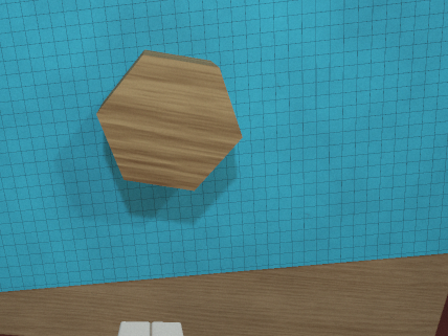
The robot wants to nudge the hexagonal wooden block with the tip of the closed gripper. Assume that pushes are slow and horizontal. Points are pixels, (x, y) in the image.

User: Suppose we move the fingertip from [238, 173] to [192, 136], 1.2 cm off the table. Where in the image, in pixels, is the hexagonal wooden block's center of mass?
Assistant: [168, 118]

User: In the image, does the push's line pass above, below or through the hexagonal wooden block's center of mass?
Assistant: Through it

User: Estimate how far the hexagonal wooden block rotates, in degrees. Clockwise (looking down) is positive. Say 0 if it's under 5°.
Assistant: 0
